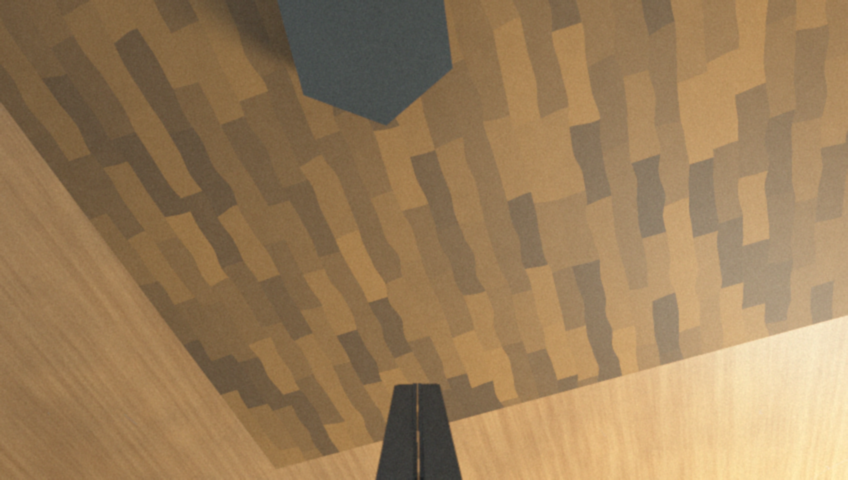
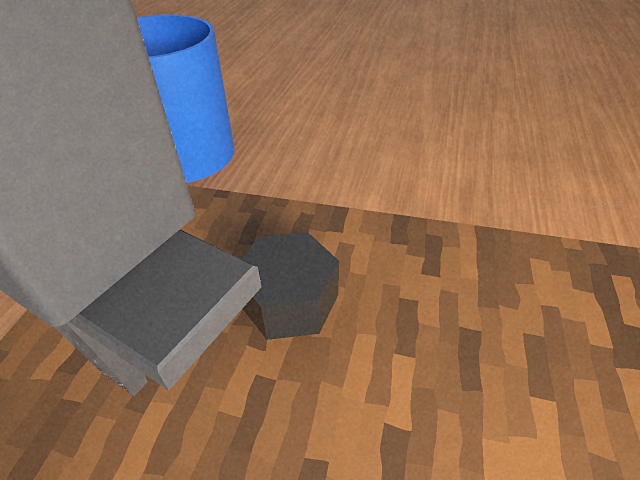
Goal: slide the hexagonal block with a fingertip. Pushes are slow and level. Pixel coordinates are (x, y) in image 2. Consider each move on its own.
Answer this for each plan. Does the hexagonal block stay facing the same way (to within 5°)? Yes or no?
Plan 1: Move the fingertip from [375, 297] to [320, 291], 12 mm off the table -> Yes
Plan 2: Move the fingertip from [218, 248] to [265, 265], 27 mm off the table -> Yes
